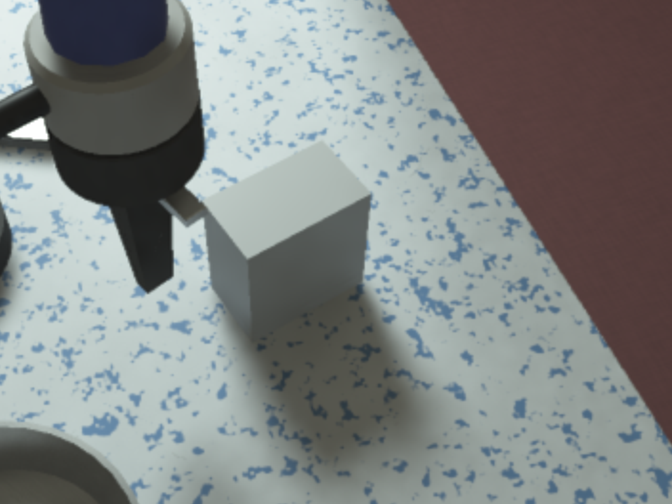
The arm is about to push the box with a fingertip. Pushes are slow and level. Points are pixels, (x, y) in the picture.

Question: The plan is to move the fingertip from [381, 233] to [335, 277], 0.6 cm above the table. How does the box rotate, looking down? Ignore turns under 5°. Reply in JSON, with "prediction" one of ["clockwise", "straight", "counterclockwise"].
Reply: {"prediction": "clockwise"}
